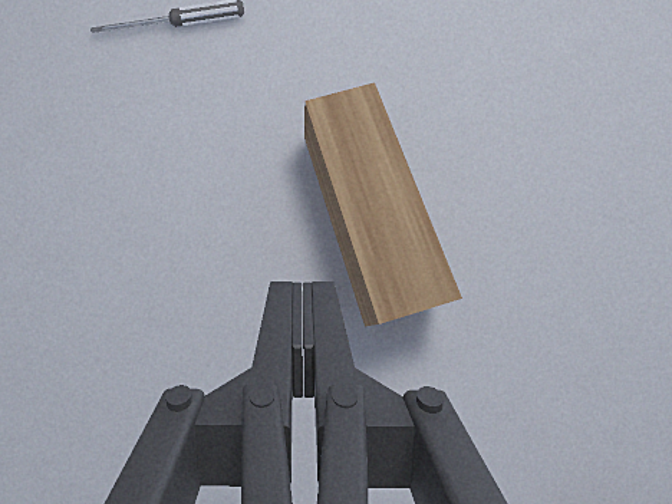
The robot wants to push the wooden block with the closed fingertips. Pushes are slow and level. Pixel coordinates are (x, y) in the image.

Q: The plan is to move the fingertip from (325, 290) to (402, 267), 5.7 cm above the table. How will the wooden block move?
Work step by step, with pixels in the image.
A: In the image, it goes mostly right.
The center of mass is at (369, 204). Projected to the push's height, it's at (375, 193).
The push's line passes below the center of mass.
Pushing right, below the center of mass, turns it counterclockwise.
Answer: It slides, and turns counterclockwise by about 20° (seen from above).
